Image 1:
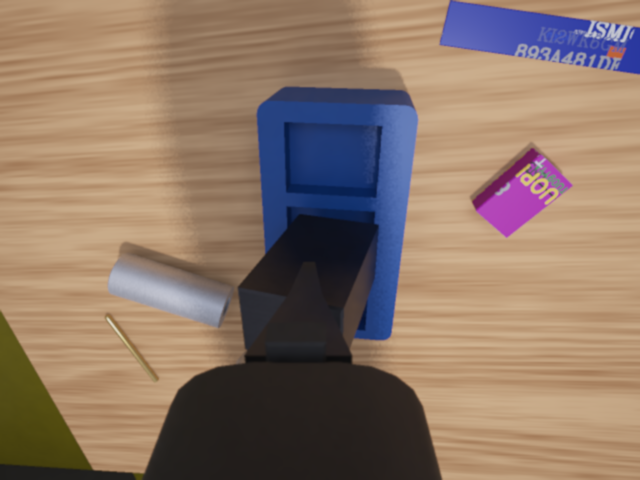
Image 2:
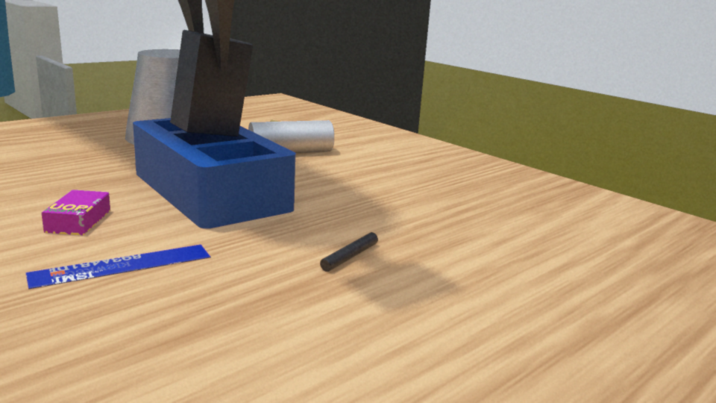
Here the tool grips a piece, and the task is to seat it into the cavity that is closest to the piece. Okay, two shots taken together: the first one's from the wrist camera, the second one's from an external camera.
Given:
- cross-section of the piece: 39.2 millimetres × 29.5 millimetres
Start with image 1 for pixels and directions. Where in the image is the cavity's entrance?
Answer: [329, 239]
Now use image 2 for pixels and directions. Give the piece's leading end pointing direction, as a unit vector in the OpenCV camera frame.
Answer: [-0.20, 0.95, 0.23]
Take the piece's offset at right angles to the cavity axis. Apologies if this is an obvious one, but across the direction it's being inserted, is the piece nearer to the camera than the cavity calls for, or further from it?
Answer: nearer
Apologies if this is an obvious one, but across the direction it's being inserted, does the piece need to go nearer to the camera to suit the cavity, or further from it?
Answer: further
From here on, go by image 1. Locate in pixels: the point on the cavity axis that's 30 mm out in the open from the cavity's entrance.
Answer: [322, 271]
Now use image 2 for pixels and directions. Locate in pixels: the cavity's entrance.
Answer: [210, 136]
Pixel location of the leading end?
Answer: [204, 130]
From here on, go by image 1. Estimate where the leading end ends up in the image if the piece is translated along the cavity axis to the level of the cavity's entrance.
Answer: [338, 240]
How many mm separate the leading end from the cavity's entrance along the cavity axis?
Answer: 5 mm
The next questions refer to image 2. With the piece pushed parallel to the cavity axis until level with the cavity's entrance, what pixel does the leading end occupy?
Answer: [204, 136]
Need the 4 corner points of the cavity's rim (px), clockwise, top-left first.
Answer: [172, 133], [227, 128], [248, 138], [191, 145]
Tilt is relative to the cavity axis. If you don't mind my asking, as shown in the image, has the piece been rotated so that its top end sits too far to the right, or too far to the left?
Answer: Its top end sits 9° too far to the right.
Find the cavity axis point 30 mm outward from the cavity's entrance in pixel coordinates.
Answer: [209, 94]
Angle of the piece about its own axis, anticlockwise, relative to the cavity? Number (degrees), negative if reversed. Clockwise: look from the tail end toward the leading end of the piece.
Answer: 1
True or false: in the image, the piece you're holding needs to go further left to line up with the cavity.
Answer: False
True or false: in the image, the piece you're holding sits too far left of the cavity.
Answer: True
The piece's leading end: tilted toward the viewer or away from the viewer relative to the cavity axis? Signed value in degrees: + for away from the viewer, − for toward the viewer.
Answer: -4
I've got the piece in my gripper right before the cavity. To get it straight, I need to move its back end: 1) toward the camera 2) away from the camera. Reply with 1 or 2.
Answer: 1
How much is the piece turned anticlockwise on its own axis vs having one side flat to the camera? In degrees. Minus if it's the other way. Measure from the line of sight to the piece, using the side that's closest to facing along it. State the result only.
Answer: 26
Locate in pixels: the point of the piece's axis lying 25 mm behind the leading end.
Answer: [209, 95]
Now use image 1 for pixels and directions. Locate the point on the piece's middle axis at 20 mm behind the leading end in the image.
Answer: [326, 265]
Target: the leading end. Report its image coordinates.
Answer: [338, 245]
